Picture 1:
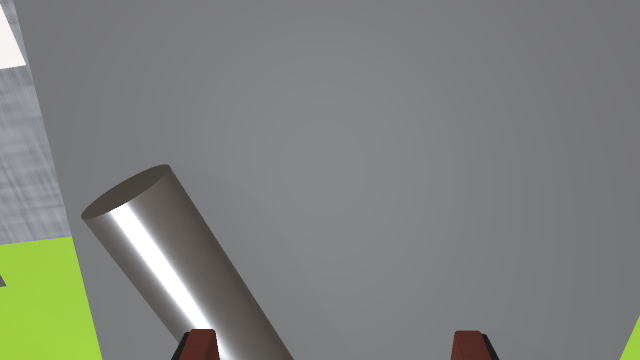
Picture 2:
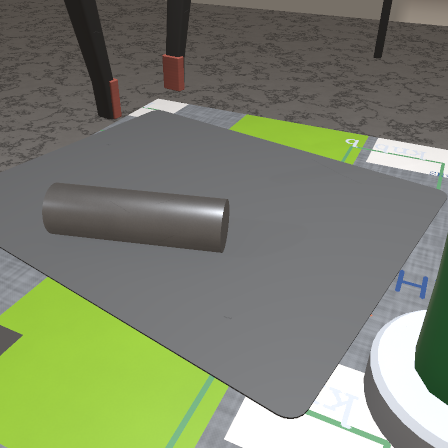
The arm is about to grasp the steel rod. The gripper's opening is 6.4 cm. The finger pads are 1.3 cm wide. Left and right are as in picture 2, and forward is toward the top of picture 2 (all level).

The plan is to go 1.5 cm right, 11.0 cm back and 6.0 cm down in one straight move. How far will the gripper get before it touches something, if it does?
About 9.6 cm
